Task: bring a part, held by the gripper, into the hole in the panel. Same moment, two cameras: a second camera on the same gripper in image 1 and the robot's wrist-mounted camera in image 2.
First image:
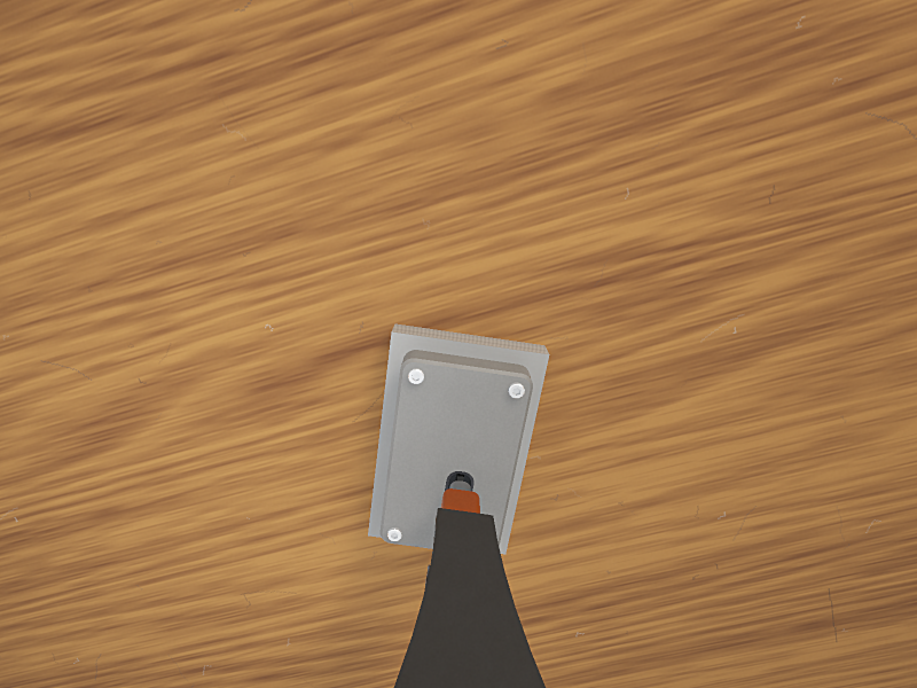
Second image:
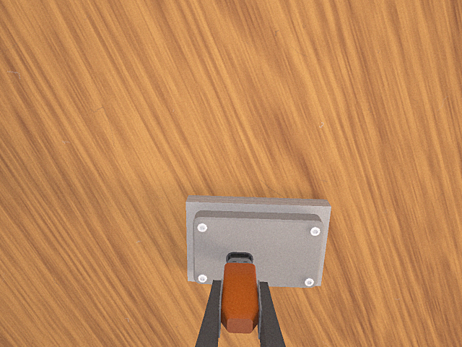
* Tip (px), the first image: [458, 497]
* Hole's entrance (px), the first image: [458, 490]
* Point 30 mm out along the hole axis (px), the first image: [458, 548]
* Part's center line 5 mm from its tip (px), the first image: [458, 506]
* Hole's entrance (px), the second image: [239, 259]
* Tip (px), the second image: [239, 263]
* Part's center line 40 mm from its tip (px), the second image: [239, 316]
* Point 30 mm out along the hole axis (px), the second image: [239, 294]
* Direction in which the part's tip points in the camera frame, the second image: [0.02, -0.32, 0.95]
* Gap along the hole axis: 4 mm
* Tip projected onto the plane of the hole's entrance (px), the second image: [239, 259]
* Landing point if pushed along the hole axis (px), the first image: [458, 490]

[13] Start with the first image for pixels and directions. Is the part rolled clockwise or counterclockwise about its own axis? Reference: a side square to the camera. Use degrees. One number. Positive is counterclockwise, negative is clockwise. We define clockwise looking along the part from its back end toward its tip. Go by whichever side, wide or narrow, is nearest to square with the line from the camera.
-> -9

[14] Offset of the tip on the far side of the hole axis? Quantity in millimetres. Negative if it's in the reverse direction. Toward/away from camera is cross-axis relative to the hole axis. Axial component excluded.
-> 0

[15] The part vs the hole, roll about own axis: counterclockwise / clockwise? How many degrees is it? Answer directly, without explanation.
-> 0°

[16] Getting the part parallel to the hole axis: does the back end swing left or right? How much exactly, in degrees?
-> 0°

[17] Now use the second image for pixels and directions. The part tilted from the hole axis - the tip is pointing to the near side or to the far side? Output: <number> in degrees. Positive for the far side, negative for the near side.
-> 0
